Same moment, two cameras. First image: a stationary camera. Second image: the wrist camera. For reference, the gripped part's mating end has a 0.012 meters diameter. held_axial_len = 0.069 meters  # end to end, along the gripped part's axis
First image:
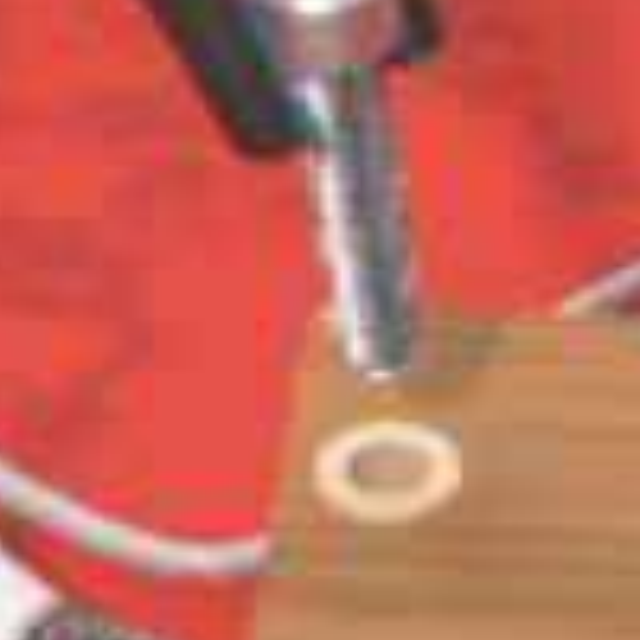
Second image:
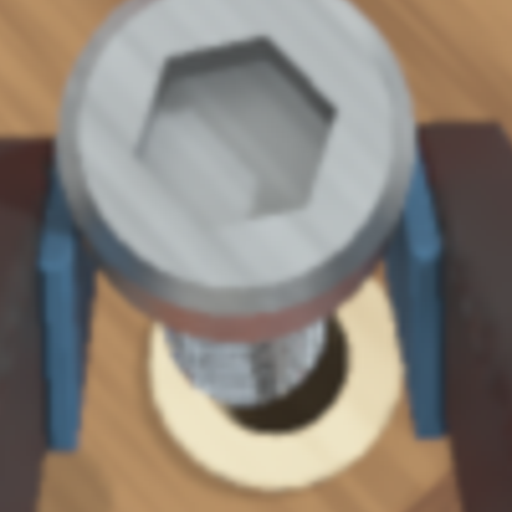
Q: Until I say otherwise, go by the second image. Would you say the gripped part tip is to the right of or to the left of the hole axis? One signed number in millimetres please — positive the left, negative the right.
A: -0.2
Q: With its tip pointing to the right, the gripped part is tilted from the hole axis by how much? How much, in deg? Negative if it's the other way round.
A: -7
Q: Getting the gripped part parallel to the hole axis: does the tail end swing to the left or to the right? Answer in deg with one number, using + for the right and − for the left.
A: -7
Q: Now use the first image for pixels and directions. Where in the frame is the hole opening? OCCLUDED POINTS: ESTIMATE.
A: (388, 467)
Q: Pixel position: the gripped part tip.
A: (382, 352)
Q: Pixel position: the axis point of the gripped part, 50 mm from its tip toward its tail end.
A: (337, 71)
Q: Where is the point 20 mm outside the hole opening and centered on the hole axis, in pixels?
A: (384, 355)
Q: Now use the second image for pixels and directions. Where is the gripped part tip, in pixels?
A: (242, 326)
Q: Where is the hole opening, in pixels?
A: (274, 358)
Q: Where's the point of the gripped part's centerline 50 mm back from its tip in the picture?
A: (238, 199)
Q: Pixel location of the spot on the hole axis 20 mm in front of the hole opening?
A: (241, 325)
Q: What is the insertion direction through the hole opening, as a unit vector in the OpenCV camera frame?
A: [0.13, 0.27, 0.95]
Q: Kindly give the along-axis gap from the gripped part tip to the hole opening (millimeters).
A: 20.5 mm
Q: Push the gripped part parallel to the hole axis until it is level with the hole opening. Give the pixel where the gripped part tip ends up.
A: (276, 360)
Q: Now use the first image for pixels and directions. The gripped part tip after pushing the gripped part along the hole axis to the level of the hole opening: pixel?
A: (386, 467)
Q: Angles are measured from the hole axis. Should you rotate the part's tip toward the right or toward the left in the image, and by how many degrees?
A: Toward the left, 5°
